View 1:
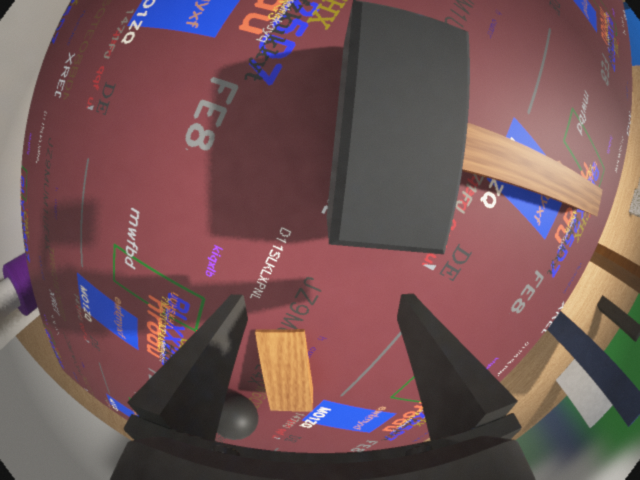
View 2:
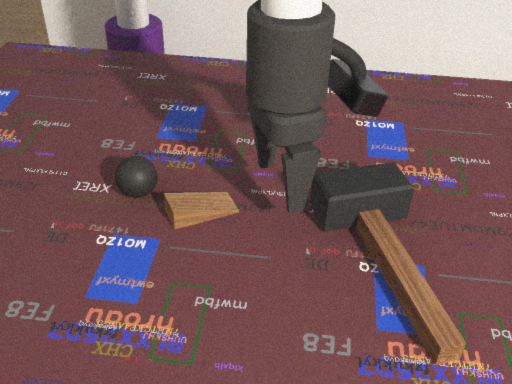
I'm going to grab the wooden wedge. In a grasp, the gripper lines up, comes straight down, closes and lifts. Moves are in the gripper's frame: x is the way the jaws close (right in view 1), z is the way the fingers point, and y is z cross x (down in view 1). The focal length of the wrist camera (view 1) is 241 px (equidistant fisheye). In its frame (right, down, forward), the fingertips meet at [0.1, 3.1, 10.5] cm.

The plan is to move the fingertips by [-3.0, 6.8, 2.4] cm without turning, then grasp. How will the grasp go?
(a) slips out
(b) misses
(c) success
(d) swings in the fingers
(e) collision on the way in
c

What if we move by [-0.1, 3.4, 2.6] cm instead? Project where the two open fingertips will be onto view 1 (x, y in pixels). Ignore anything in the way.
[264, 327] and [378, 327]

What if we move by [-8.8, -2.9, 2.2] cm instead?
[125, 234] and [219, 232]

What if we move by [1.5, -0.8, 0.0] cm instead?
[274, 293] and [430, 289]

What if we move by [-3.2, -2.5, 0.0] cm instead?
[176, 257] and [331, 259]

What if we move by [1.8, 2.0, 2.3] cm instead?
[292, 314] and [412, 310]

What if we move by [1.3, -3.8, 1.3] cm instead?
[269, 219] and [425, 219]

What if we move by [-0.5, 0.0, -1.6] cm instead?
[225, 328] and [397, 329]

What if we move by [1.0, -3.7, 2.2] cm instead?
[268, 216] and [413, 216]
